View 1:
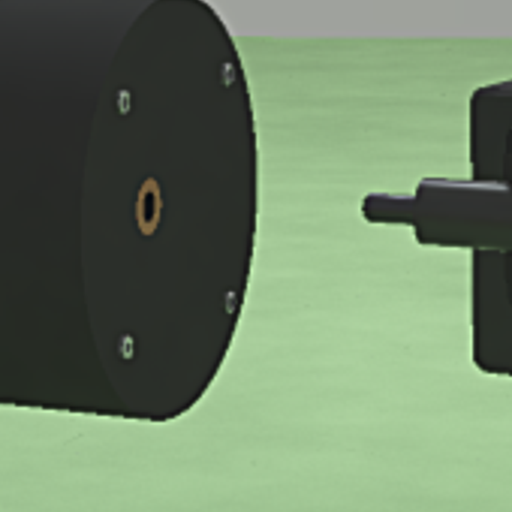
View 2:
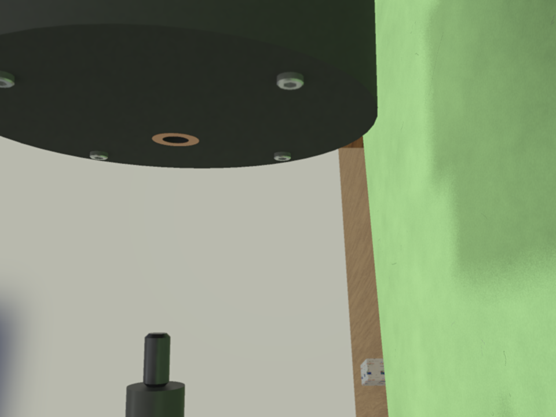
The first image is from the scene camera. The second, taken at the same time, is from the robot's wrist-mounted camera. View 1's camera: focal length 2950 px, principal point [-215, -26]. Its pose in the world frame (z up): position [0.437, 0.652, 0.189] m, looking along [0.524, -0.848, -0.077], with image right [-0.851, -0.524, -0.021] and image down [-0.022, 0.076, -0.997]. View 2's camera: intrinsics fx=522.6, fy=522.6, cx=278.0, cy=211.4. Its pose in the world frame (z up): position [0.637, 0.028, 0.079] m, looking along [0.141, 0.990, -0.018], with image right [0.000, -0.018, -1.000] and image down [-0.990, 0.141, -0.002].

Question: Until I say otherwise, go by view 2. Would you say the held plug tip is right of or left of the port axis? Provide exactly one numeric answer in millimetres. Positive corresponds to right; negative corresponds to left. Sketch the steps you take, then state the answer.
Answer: Tip at [157, 333], port at [175, 139]
Gap along the axis ≈ 43.1 mm
Pushed straight in, it lands at [163, 139]
Its miss has a component of 11.8 px left
Scale that way ≈ 4.48 px/mm
Offset = 11.8 / 4.48 = 2.6 mm
Final answer: -2.6
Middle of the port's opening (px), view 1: [148, 206]
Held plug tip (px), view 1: [365, 207]
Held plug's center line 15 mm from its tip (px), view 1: [445, 212]
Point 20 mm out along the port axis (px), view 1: [247, 213]
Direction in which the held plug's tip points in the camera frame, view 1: [-0.85, -0.02, 0.52]
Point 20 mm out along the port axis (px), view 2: [173, 226]
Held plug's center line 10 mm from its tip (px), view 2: [156, 381]
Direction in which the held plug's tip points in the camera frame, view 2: [0.00, -0.99, 0.14]
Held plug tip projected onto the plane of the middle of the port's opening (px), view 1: [148, 192]
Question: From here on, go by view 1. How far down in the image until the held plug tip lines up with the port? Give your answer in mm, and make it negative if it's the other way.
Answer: 2.6
